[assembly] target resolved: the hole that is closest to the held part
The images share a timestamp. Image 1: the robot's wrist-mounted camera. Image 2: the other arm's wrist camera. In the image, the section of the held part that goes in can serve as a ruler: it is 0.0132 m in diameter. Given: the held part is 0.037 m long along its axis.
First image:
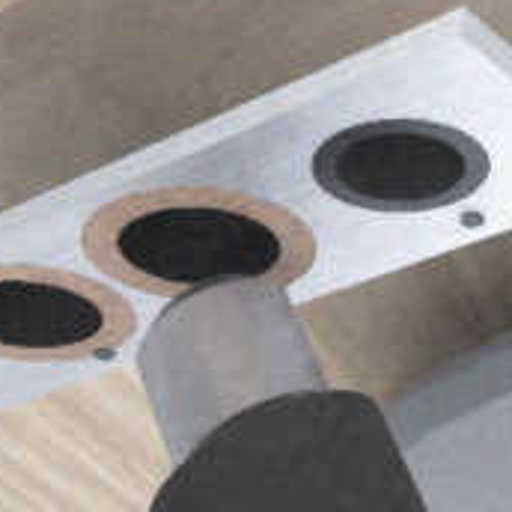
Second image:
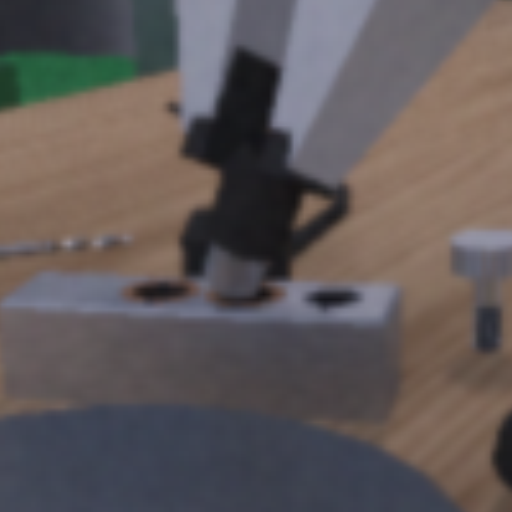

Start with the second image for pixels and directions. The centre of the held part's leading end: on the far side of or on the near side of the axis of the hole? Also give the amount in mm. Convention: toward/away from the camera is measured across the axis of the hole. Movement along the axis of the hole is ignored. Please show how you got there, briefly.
The second image: leading end at (229, 286), hole at (245, 294)
The first image: leading end at (205, 310), hole at (199, 247)
Let g be the gap along the axis, d the offset away from the second image's camera, and s the offset to the right in the second image
s ≈ -3.7 mm
In the second image it looks 1.9 mm out along the axis: 0.95 g + 0.3 d = 1.9
In the first image it looks 1.1 mm across the axis (right is positive): -0.87 d + 0.49 s = 1.1
Solving: g = 3.1 mm, d = -3.3 mm
So: 3.3 mm to the near side
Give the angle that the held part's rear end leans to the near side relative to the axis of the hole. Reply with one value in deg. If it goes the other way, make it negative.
+19
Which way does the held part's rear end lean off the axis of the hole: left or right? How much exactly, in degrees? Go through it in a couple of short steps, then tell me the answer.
Leading end at (229, 286)
20 mm back along its center line: (253, 214)
If it were straight, that would be at (225, 201)
The difference has a component of 27.3 px right
At about 4.52 px/mm, that's 27.3 / 4.52 = 6.0 mm
Its rear end leans asin(6.0 / 20) = 17° that way, so its leading end points left
So: 17° right
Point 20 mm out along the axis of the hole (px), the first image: (172, 510)
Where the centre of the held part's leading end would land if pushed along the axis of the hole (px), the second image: (229, 299)
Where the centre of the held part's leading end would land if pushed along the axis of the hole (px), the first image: (209, 275)
